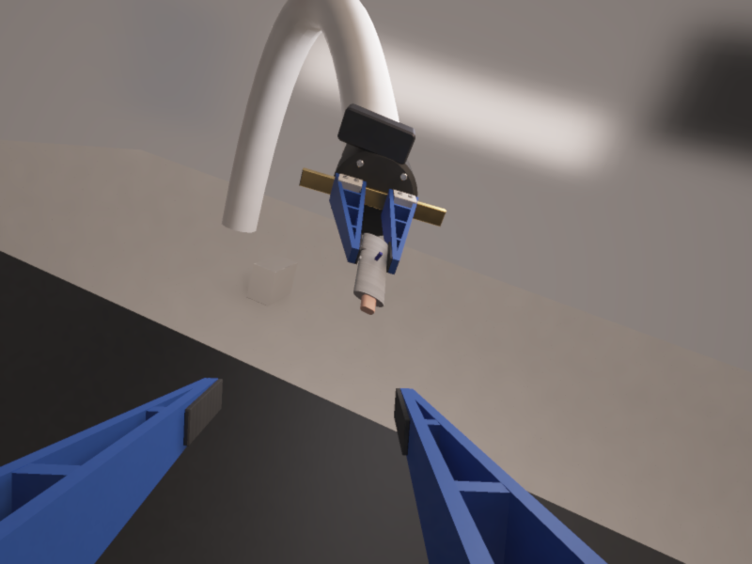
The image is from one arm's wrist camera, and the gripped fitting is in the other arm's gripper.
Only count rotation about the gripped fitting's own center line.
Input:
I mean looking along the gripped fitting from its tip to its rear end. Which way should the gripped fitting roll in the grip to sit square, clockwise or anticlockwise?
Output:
Anticlockwise
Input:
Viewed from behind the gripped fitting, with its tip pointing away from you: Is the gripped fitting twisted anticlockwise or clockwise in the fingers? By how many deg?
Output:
Anticlockwise, 16 degrees
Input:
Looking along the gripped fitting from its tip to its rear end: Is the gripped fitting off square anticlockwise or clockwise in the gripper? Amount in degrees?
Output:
Clockwise, 16 degrees
